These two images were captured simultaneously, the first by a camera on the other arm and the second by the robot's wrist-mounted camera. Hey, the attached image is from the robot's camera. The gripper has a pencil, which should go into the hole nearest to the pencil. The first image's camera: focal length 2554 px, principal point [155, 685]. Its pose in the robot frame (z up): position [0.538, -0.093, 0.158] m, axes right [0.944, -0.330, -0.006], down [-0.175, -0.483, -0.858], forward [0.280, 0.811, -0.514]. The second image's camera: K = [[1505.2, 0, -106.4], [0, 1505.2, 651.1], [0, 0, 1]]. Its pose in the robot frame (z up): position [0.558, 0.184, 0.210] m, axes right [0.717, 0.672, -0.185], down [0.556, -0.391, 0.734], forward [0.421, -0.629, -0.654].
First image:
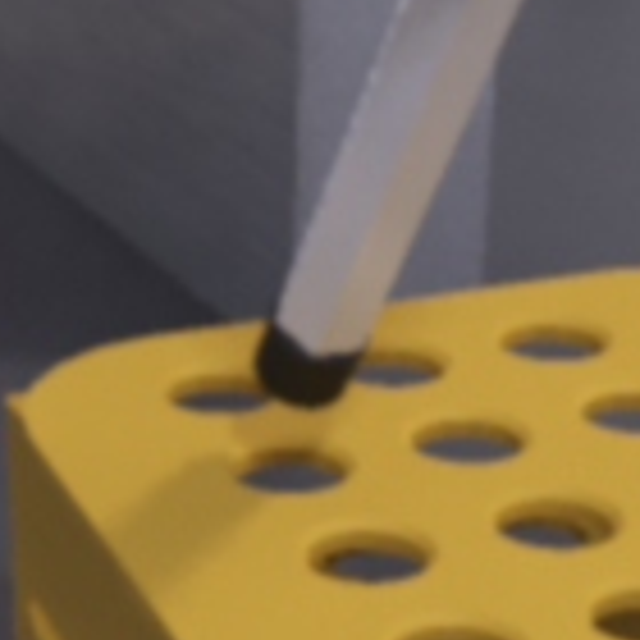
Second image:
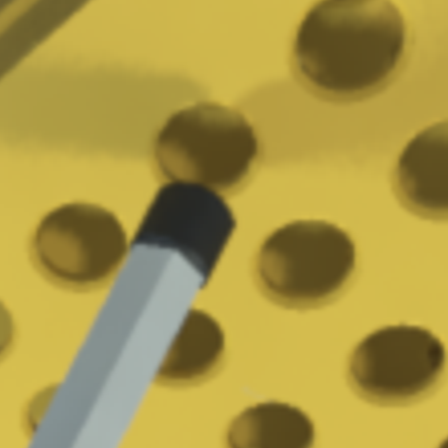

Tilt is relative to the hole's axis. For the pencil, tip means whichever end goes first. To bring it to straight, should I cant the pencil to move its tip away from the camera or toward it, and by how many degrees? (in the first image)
Tip toward the camera, 27°
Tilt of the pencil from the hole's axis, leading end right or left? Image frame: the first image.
Left
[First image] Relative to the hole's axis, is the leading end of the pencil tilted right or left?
Left
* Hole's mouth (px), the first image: [289, 463]
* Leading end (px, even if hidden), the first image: [298, 376]
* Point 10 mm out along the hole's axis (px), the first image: [291, 371]
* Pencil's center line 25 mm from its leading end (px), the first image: [371, 206]
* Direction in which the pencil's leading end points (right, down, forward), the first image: [-0.21, 0.51, 0.84]
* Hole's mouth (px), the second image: [205, 153]
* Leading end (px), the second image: [198, 204]
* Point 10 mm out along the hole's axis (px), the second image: [201, 199]
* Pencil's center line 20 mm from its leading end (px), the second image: [123, 349]
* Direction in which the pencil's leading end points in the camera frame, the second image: [0.46, -0.86, 0.22]
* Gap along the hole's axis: 10 mm
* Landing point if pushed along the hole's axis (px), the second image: [202, 159]
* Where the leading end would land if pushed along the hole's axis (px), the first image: [296, 466]
